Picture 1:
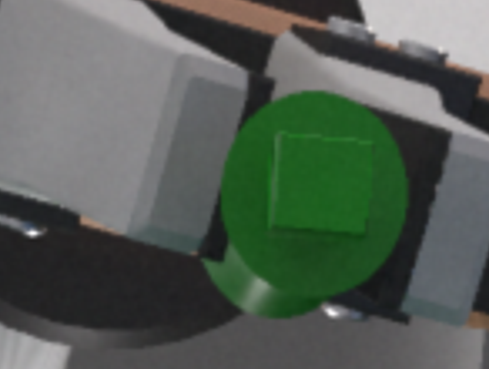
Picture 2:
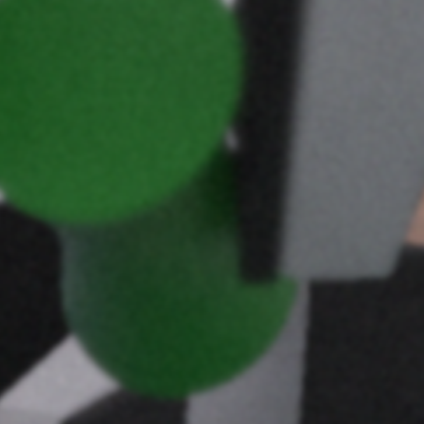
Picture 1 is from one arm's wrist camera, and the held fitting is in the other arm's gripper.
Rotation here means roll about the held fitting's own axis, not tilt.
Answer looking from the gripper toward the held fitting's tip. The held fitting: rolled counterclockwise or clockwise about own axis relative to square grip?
clockwise

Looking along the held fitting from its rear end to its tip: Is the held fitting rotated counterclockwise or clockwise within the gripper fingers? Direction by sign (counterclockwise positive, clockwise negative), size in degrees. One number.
-9

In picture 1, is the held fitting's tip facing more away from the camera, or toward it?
toward

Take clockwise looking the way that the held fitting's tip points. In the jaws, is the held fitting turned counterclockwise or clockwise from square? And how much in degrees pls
9 degrees clockwise

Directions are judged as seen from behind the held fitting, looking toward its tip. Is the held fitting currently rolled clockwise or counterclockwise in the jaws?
clockwise
